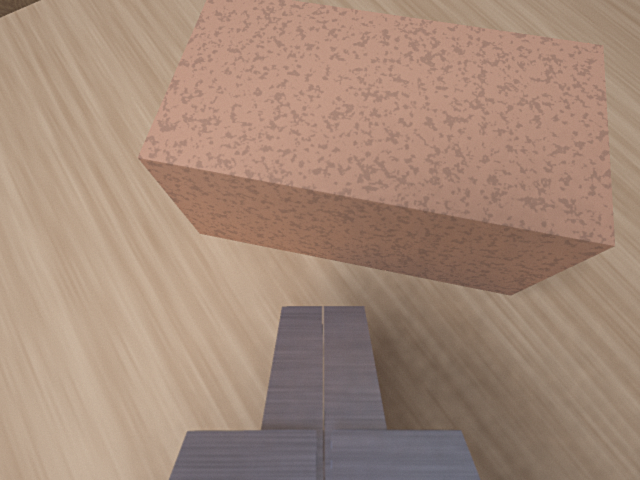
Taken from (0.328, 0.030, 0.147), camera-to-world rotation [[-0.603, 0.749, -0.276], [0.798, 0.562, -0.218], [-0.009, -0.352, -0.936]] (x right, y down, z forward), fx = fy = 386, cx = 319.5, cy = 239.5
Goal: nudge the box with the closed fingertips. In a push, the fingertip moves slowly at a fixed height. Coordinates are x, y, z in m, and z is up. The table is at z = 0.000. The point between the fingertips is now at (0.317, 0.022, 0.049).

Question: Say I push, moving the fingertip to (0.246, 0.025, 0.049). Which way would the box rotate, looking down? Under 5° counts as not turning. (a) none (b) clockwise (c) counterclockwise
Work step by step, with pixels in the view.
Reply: The push goes from (323, 325) to (474, 138).
In the view, it goes mostly up.
The center of mass is at (372, 153). Projected to the push's height, it's at (380, 114).
The push's line passes right of the center of mass.
Pushing up, right of the center of mass, turns it counterclockwise.
Answer: c
